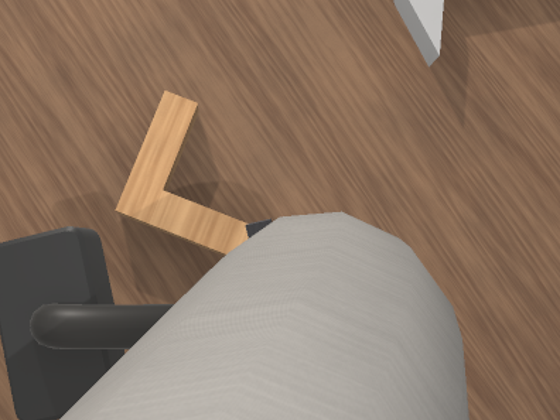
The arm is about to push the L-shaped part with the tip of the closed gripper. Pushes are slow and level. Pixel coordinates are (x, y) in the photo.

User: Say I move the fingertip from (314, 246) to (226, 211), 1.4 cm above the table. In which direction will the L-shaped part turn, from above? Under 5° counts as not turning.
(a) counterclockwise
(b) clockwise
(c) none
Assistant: c
